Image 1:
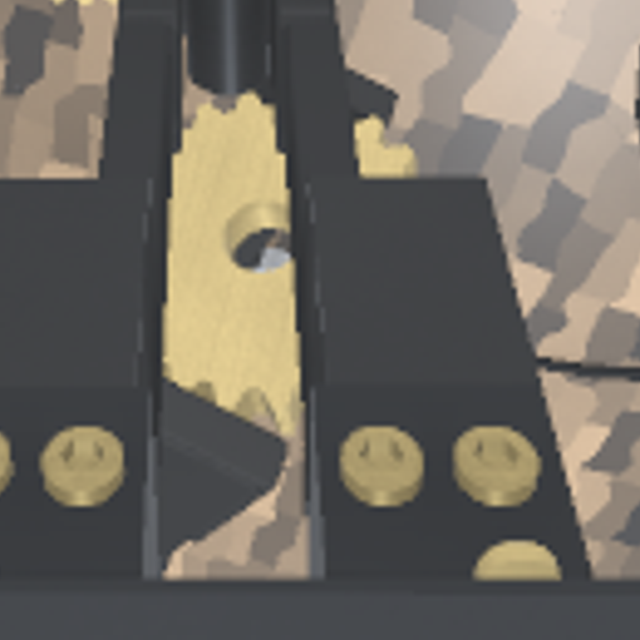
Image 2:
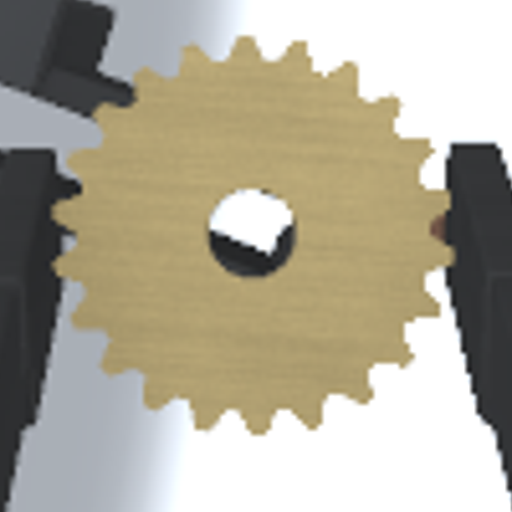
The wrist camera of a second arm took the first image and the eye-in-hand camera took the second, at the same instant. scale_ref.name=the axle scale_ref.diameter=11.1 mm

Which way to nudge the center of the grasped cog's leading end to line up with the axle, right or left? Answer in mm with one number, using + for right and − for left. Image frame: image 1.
-4.3
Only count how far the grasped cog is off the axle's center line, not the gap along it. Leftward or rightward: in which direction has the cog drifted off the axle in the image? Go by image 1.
Rightward
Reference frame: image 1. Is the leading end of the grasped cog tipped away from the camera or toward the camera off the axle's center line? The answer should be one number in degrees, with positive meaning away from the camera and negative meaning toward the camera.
-16
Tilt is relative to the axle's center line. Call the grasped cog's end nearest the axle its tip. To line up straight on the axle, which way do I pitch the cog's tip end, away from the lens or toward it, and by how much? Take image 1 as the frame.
Away from the lens, 16°
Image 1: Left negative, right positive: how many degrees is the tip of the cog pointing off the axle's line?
-8°
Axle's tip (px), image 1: (228, 79)
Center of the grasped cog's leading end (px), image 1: (262, 235)
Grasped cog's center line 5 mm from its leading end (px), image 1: (267, 254)
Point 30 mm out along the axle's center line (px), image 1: (232, 253)
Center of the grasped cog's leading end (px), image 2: (252, 233)
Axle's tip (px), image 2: (305, 256)
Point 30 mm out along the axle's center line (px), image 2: (240, 270)
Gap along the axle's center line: 25.5 mm
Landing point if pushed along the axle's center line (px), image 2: (305, 225)
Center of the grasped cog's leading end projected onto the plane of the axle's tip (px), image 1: (260, 85)
